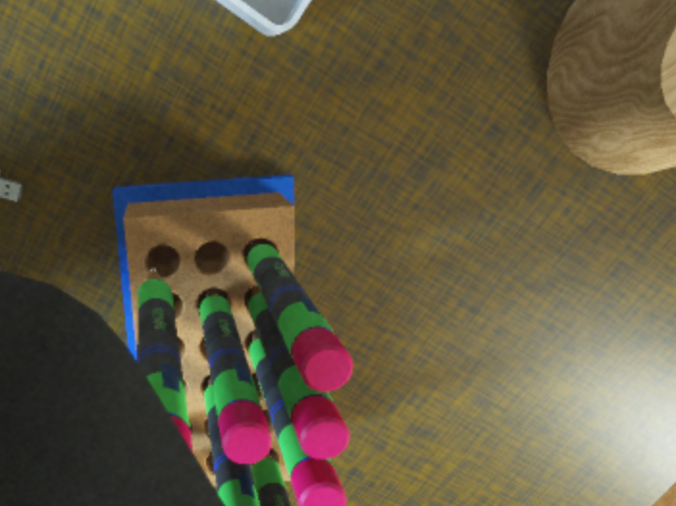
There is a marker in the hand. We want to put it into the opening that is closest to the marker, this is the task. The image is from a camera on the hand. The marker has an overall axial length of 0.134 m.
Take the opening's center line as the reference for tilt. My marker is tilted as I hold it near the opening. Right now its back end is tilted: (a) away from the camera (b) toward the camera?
a
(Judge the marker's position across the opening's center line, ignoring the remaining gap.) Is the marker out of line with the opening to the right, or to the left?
left
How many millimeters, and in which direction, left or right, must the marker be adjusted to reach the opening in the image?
4 mm, right
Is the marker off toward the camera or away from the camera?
away from the camera
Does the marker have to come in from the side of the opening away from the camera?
Yes
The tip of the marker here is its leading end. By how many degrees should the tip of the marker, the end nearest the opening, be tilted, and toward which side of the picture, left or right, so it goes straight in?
2° to the right
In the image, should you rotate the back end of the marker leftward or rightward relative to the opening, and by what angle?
Leftward, 2°
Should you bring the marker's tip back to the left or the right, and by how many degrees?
The right, 2°
